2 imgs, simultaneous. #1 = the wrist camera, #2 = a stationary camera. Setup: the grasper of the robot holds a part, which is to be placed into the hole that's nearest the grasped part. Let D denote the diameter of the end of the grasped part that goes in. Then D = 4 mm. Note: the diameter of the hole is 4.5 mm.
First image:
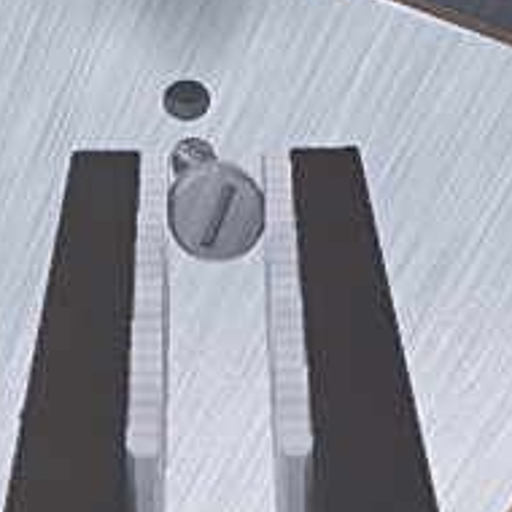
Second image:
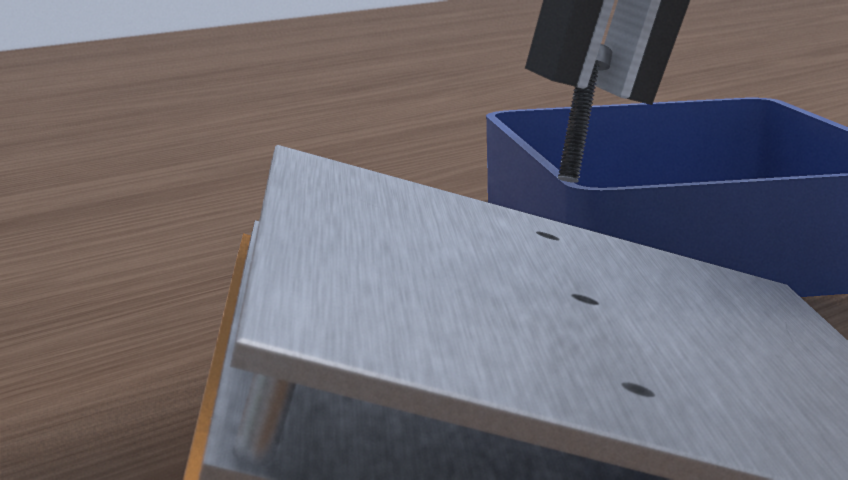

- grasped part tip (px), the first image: (192, 157)
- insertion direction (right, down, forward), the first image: [0.00, -0.57, 0.82]
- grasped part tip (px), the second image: (568, 180)
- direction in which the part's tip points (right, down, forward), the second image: [-0.19, 0.97, -0.13]
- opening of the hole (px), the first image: (186, 100)
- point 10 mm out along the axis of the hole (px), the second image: (564, 183)
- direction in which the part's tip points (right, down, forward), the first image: [-0.08, -0.25, 0.96]
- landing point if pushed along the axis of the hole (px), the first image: (192, 99)
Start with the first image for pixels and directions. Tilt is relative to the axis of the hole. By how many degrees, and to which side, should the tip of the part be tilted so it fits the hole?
4° to the right
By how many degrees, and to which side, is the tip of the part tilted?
4° to the left
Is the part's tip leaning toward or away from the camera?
It's leaning away from the camera.
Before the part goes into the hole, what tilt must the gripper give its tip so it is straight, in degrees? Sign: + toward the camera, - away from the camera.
+20°
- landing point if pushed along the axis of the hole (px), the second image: (550, 236)
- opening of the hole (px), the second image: (547, 235)
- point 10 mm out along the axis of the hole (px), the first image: (185, 154)
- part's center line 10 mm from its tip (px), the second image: (577, 126)
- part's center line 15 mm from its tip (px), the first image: (206, 190)
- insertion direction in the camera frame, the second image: [-0.28, 0.94, 0.21]
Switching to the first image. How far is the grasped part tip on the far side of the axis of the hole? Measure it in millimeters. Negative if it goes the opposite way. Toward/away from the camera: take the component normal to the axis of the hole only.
-0.1
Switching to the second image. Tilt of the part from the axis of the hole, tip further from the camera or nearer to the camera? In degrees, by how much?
20° nearer
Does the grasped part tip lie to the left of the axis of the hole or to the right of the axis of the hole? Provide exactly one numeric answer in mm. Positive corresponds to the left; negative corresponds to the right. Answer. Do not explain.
-0.4
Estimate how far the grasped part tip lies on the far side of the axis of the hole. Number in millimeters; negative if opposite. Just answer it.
+0.4
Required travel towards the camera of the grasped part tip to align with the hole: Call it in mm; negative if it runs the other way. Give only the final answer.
+0.4
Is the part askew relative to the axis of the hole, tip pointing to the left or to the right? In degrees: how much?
7° right
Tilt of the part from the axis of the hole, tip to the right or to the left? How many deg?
7° right
